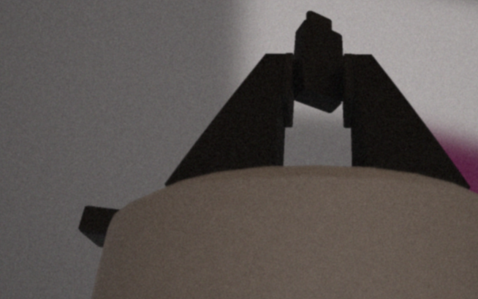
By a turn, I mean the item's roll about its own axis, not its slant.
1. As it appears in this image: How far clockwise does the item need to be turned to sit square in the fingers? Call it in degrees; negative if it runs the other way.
-30
